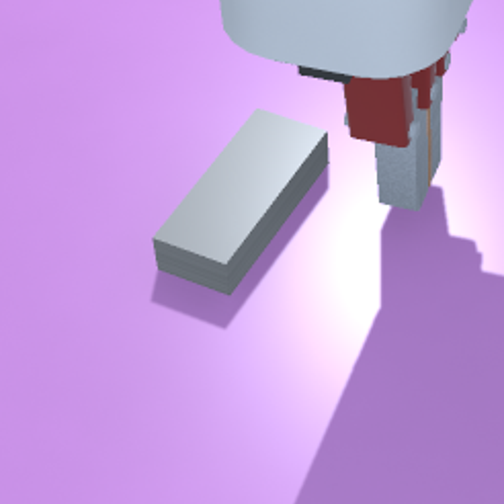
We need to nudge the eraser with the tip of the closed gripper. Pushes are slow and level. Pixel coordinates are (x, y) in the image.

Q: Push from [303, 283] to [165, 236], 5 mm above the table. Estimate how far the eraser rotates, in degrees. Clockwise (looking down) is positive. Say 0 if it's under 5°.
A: 50
